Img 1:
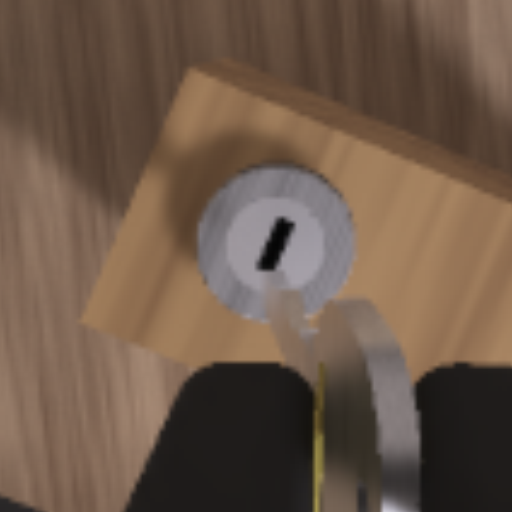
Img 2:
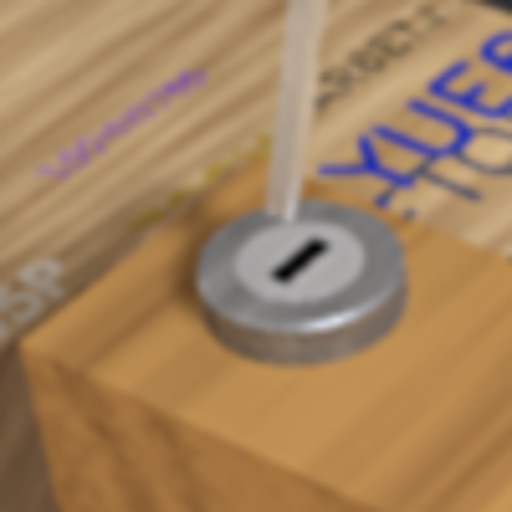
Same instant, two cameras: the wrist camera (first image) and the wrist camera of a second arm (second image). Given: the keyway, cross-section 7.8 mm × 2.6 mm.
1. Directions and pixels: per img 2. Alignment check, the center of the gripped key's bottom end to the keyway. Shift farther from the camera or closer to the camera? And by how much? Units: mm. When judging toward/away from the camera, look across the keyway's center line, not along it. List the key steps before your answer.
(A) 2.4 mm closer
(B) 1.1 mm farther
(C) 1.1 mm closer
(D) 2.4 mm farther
Leading end at (283, 209), keyway at (300, 260)
Gap along the axis ≈ 8.5 mm
Pushed straight in, it lands at (292, 276)
Its miss has a component of 14.3 px closer to the camera
Scale that way ≈ 5.93 px/mm
Offset = 14.3 / 5.93 = 2.4 mm
Answer: D

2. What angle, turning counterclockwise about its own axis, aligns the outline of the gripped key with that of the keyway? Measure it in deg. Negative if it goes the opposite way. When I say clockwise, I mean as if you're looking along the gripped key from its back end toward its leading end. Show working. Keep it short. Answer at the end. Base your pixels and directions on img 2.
Across its leading end, its midline runs from (273, 206) to (294, 212)
Matched to the keyway, that would run from (275, 203) to (292, 215)
So it's rolled about 22° counterclockwise
Answer: -22

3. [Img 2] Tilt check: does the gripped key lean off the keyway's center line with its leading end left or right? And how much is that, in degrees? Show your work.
Leading end at (283, 209)
20 mm back along its center line: (302, 62)
If it were straight, that would be at (260, 38)
The difference has a component of 37.5 px right
At about 10.63 px/mm, that's 37.5 / 10.63 = 3.5 mm
Its back end leans asin(3.5 / 20) = 10° that way, so its leading end points left
Answer: left, 10 degrees

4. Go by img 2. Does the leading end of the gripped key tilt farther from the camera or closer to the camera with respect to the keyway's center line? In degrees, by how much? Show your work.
If it were straight, the gripped key would be seen about 54° from end-on
It's seen about 44° from end-on
Its back end leans 54 - 44 = 10° closer to the camera, so its leading end points farther from the camera
Answer: farther, 10 degrees
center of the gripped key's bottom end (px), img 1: (270, 278)
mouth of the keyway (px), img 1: (275, 245)
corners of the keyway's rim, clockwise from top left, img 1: (277, 215), (295, 223), (273, 275), (255, 268)
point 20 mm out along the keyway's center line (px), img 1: (264, 279)
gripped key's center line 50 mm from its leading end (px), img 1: (368, 478)
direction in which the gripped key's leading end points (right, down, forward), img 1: [-0.29, -0.16, 0.94]
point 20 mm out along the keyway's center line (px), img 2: (279, 99)
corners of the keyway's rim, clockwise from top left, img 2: (266, 276), (313, 237), (332, 245), (286, 284)
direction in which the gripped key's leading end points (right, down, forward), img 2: [-0.18, 0.58, 0.79]
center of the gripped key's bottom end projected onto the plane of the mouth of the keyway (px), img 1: (275, 264)
